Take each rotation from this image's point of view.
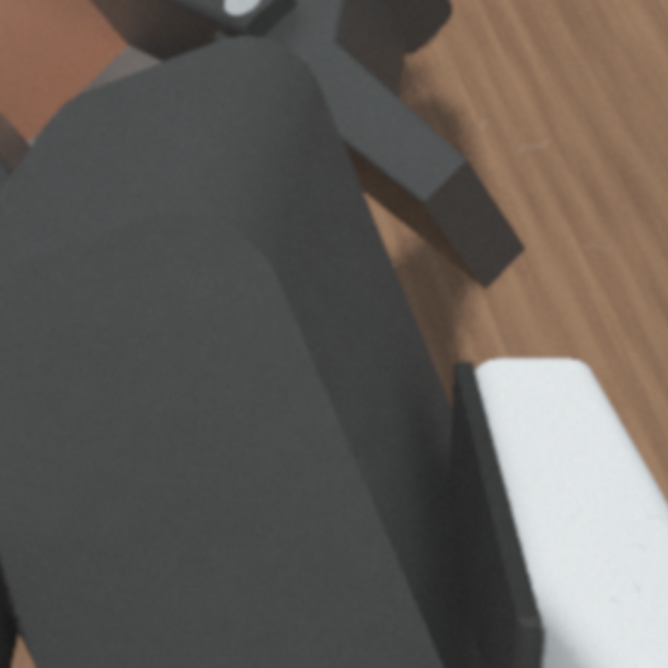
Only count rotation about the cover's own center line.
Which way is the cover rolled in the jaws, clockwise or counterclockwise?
Counterclockwise
